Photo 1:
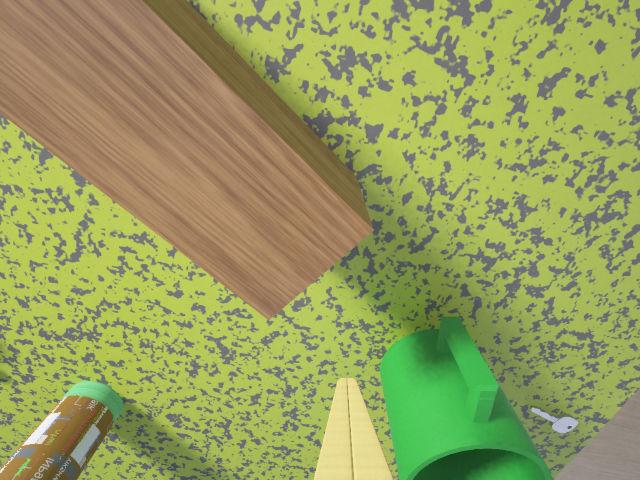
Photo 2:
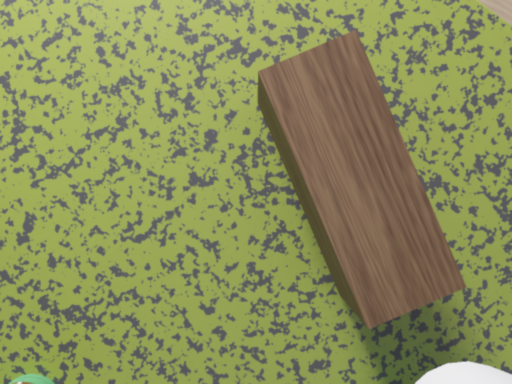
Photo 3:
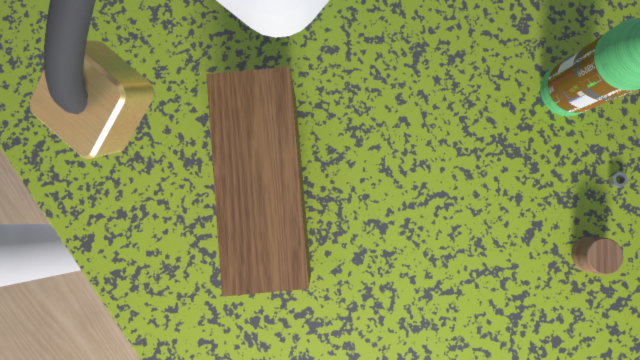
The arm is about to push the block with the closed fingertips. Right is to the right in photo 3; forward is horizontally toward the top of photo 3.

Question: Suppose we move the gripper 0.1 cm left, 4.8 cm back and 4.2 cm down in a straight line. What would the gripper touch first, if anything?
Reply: The block
